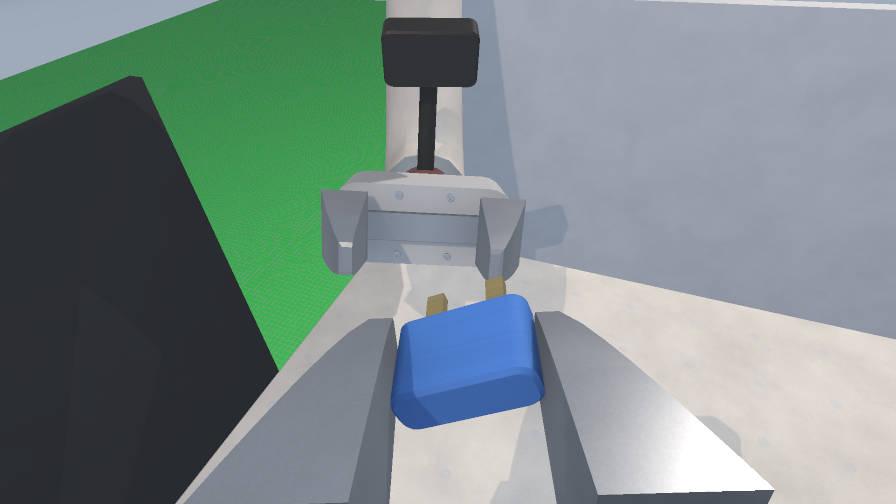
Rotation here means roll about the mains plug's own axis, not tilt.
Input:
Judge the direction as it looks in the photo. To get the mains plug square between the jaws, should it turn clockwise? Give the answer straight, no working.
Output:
yes
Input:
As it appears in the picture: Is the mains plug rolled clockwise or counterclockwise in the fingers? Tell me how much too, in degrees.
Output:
counterclockwise, 19°
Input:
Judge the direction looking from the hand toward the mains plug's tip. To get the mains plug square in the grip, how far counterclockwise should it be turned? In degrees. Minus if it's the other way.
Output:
-19
